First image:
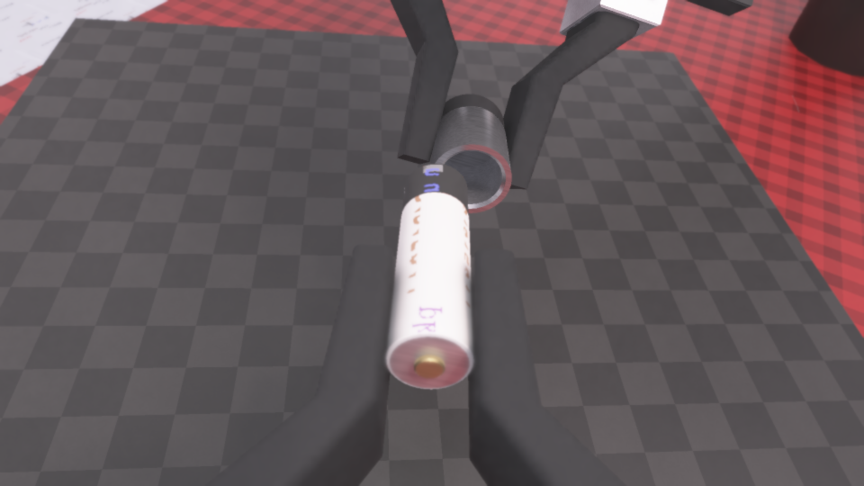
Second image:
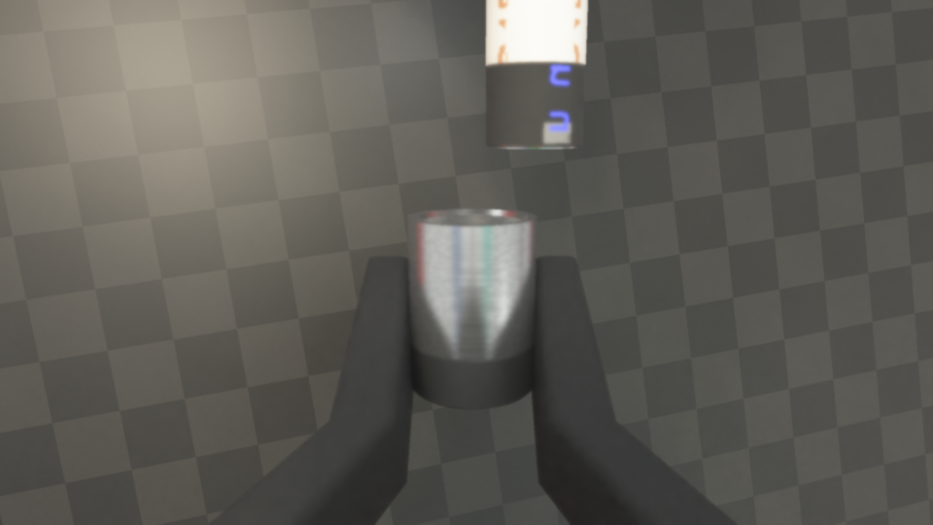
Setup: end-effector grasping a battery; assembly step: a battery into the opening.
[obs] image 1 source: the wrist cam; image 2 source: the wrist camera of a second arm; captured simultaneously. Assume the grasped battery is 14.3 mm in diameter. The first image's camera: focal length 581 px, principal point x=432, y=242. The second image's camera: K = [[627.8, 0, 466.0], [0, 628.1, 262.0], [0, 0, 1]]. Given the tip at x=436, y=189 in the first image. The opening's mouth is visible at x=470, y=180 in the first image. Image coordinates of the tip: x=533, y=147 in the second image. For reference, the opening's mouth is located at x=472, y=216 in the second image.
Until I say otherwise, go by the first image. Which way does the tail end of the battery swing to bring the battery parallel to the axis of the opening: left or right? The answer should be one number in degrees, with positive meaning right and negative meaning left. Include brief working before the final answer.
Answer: Tip at x=436, y=189
50 mm back along its center line: x=429, y=363
If it were straight, that would be at x=429, y=363
The difference has a component of 0.0 px left
At about 6.19 px/mm, that's 0.0 / 6.19 = 0.0 mm
Its tail end leans asin(0.0 / 50) = 0° that way
Answer: 0
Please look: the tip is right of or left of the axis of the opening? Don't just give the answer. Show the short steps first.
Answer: Tip at x=436, y=189, opening at x=470, y=180
Gap along the axis ≈ 10.6 mm
Pushed straight in, it lands at x=437, y=165
Its miss has a component of 33.7 px left
Scale that way ≈ 4.1 px/mm
Offset = 33.7 / 4.1 = 8.2 mm
Answer: Left
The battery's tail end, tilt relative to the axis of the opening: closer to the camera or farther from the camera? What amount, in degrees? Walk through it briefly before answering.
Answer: If it were straight, the battery would be seen about 34° from end-on
It's seen about 34° from end-on
Its tail end leans 34 - 34 = 0°
Answer: 0°
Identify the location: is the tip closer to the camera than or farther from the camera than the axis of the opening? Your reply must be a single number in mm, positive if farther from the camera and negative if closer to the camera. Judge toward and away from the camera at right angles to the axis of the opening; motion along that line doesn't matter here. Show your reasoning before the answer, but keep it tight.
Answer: The first image: tip at x=436, y=189, opening at x=470, y=180
The second image: tip at x=533, y=147, opening at x=472, y=216
Let g be the gap along the axis, d the offset away from the first image's camera, and s the offset to the right in the first image
s ≈ -8.2 mm
In the first image it looks 1.7 mm out along the axis: 0.55 g + 0.84 d + 0.04 s = 1.7
In the second image it looks 10.3 mm out along the axis: 0.99 g + 0.13 d - 0.05 s = 10.3
Solving: g = 10.6 mm, d = -4.5 mm
Answer: -4.5
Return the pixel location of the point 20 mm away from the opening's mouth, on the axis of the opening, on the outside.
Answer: x=473, y=230
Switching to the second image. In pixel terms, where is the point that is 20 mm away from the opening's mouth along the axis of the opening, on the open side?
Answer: x=471, y=82
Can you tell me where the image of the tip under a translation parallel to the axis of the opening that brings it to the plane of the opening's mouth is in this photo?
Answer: x=532, y=217
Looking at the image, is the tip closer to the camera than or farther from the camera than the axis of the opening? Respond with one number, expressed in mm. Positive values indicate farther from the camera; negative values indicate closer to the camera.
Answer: -1.1
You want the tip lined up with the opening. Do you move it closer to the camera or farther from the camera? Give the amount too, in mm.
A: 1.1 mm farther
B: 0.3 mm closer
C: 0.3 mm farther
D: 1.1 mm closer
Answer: A
